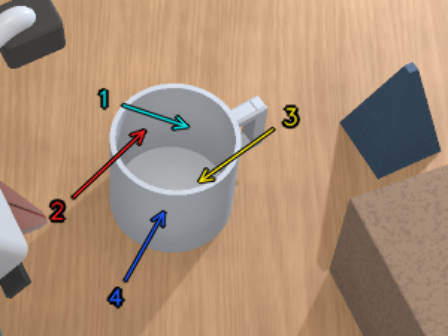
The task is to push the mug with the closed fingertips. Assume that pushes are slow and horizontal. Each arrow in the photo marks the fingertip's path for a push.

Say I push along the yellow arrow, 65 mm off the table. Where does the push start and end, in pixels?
From (272, 129) to (200, 181)

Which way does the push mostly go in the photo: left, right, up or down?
left

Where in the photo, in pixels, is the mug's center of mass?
(179, 170)

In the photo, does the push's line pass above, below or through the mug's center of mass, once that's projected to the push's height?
Below it

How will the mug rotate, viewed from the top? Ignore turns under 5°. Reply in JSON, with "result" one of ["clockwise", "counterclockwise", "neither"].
{"result": "clockwise"}
